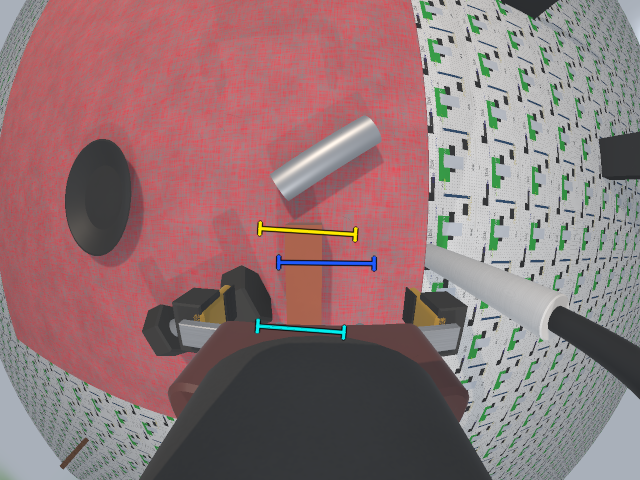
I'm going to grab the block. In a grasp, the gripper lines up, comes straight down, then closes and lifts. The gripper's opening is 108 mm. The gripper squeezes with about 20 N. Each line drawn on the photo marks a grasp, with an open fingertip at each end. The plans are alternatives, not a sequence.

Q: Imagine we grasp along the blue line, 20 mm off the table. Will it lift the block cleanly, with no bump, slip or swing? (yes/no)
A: yes

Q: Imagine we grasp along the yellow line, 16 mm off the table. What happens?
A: It's held firmly, and lifts cleanly.
